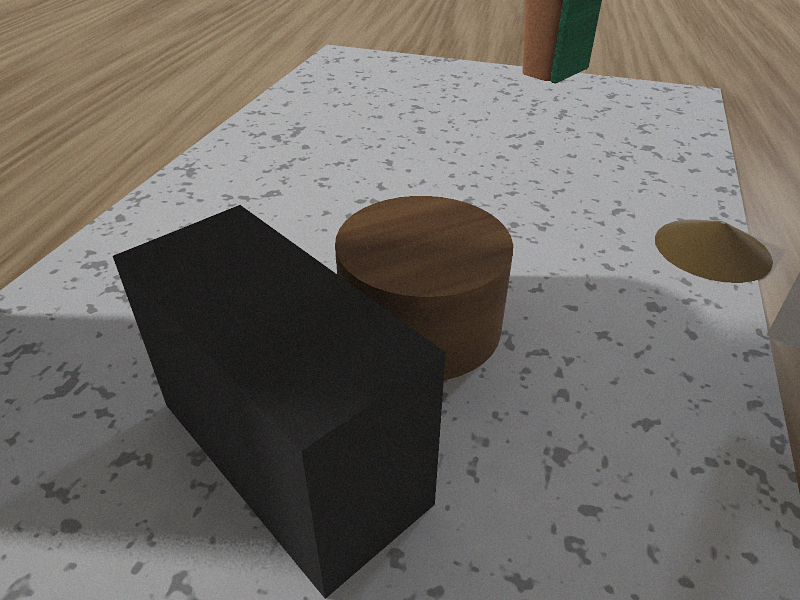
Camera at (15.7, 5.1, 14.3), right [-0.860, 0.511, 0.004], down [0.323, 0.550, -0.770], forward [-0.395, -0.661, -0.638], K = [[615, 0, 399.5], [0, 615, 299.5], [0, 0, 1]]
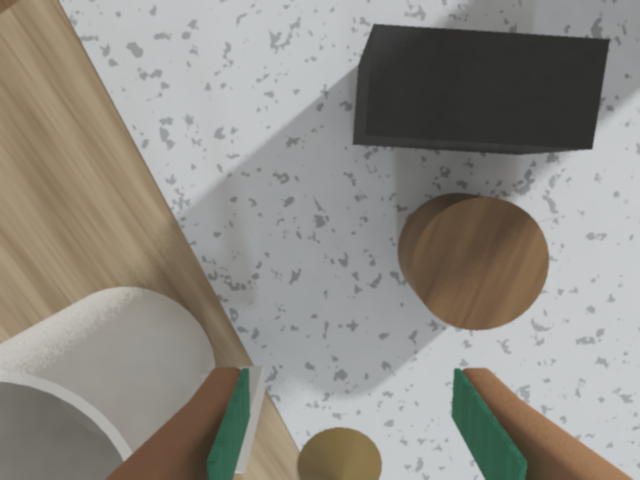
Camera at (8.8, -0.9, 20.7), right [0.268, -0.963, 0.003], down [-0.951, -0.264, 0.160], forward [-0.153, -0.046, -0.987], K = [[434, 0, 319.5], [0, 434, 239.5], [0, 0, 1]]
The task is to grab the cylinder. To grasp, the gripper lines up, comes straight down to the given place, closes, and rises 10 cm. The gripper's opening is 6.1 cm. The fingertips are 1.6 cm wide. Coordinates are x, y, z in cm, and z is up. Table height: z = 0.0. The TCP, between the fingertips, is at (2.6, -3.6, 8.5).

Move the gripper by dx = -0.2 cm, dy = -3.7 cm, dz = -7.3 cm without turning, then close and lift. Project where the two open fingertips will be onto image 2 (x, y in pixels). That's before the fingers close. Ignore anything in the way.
(348, 337) and (477, 338)

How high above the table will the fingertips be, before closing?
1.3 cm

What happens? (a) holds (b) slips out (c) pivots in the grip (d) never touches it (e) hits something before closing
d
